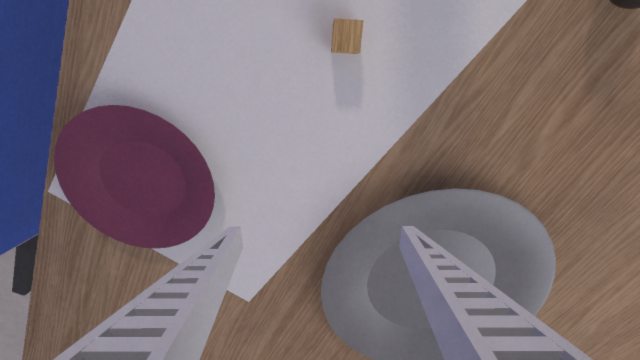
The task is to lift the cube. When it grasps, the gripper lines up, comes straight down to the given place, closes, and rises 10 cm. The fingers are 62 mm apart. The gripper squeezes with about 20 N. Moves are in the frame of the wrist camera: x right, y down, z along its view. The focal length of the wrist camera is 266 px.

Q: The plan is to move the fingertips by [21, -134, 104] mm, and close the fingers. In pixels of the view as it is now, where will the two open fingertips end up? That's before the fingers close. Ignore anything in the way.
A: [307, 36] and [386, 36]

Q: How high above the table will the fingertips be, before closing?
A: 13 mm

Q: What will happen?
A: It's held firmly, and lifts cleanly.

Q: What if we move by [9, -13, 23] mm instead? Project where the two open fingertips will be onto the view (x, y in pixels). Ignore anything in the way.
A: [275, 198] and [405, 198]

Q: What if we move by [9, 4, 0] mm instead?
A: [266, 246] and [424, 245]

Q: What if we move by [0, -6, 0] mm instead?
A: [241, 222] and [400, 221]

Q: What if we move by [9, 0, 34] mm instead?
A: [277, 222] and [397, 222]

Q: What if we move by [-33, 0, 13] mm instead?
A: [175, 230] and [316, 230]

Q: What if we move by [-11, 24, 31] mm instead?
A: [238, 270] and [360, 270]

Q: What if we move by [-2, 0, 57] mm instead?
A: [266, 216] and [368, 216]
